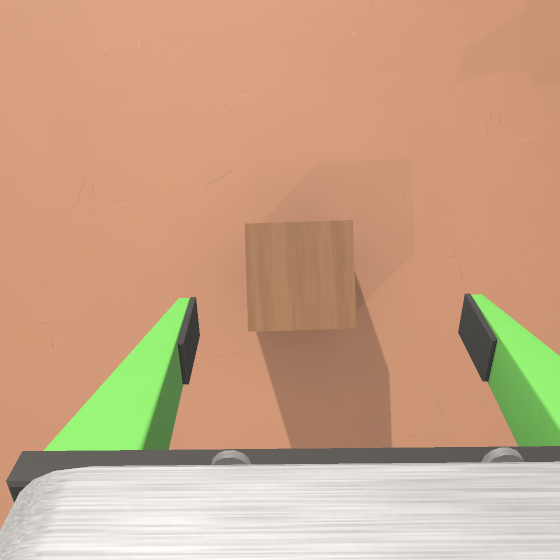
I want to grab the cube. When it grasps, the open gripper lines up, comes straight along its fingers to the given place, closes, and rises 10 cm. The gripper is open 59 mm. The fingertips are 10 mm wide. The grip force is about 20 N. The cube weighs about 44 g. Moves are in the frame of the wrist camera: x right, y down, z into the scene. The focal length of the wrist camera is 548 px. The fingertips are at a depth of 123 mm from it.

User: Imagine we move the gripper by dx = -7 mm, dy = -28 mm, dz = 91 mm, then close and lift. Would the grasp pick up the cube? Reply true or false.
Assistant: true
